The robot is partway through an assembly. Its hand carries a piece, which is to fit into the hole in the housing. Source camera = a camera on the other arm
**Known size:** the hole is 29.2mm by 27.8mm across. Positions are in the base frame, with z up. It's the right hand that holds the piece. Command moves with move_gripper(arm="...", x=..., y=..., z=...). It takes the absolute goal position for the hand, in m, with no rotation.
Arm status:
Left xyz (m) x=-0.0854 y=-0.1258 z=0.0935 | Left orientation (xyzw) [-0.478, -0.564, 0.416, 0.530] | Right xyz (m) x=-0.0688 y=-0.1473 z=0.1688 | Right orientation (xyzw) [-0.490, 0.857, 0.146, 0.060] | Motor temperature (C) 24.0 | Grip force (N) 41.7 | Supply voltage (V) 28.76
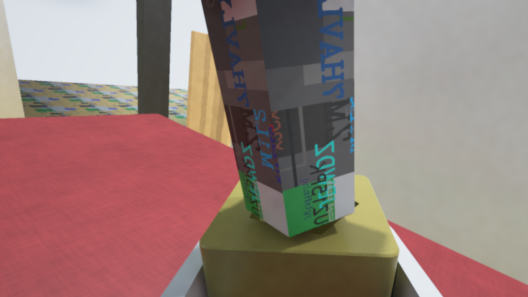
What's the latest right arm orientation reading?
[-0.490, 0.857, 0.146, 0.060]
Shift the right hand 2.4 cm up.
move_gripper(arm="right", x=-0.0688, y=-0.1473, z=0.1928)
